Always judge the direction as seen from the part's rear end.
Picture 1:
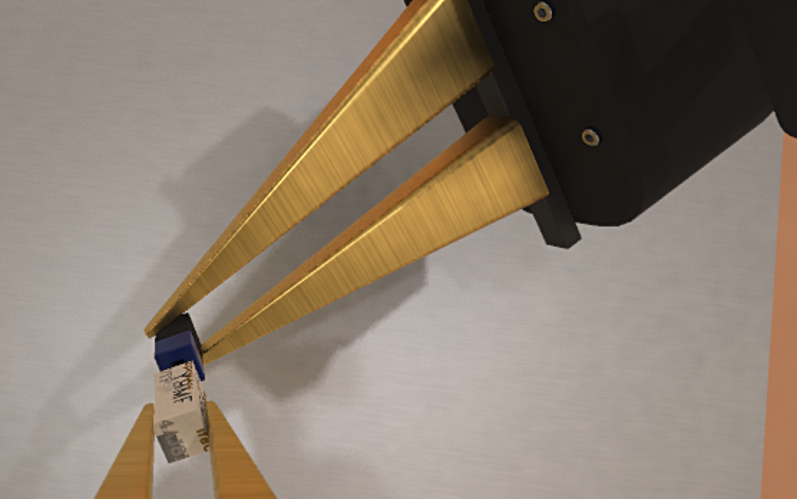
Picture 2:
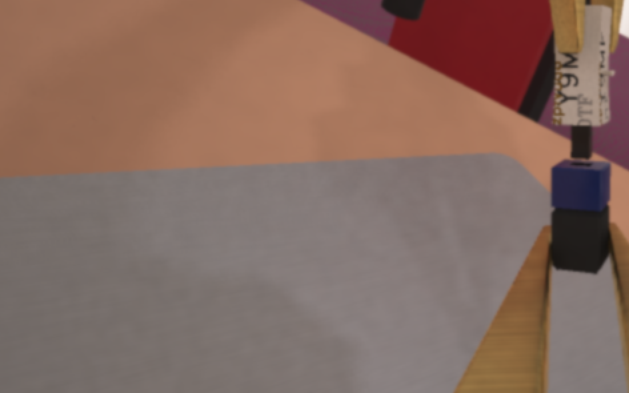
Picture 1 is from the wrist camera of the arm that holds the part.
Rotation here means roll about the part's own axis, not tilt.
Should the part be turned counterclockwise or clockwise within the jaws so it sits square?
clockwise

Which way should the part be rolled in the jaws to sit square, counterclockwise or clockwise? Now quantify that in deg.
19° clockwise
